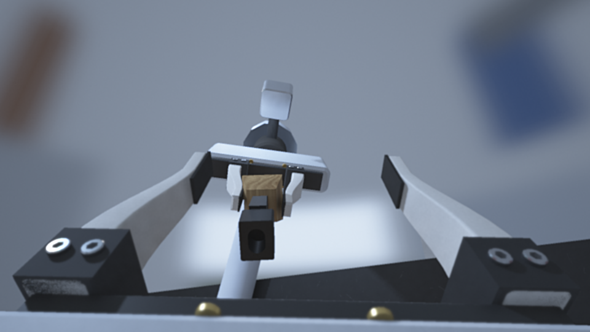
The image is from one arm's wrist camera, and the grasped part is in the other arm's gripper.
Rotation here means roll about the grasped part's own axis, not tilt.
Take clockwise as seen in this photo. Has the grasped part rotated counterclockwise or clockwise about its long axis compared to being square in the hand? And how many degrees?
9.4 deg counterclockwise
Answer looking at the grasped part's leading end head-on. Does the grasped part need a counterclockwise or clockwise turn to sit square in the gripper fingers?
clockwise
